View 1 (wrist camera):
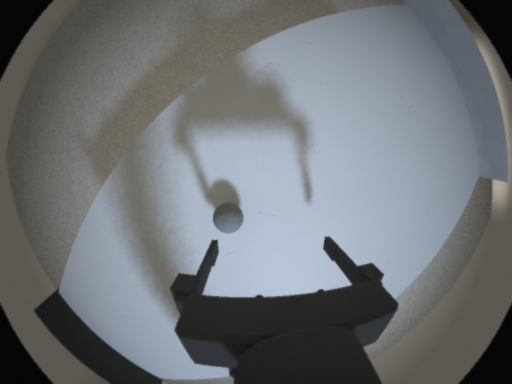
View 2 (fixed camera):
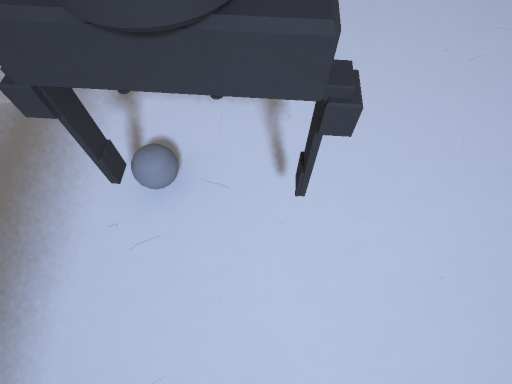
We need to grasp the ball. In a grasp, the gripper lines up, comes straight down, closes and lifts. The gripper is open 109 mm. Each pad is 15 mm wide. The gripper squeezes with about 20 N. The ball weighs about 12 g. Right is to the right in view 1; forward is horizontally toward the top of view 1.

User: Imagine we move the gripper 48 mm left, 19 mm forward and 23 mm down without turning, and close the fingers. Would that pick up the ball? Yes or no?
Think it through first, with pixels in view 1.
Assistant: Open fingertips: (180, 219) and (277, 220)
Their height above the table: 17 mm
Way in: clear.
The fingers overlap it by 16 mm from their tips.
Width at the pads: 32 mm
Once gripped, the pads press on it about 5° from head-on.
Weight: about 12 g
Center of mass: (228, 217), 3 mm horizontally from the middle of where it's gripped
The pads can hold that.
Answer: Yes

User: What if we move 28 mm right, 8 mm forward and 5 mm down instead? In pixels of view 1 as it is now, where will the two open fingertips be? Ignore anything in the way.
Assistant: (246, 237) and (345, 232)

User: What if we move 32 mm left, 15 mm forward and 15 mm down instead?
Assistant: (191, 226) and (293, 225)

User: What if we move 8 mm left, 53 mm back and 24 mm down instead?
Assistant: (219, 272) and (304, 270)

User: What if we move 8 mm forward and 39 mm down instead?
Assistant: (223, 224) and (312, 222)

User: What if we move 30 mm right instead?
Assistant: (247, 246) and (347, 240)

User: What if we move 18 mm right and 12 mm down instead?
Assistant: (237, 240) and (333, 236)
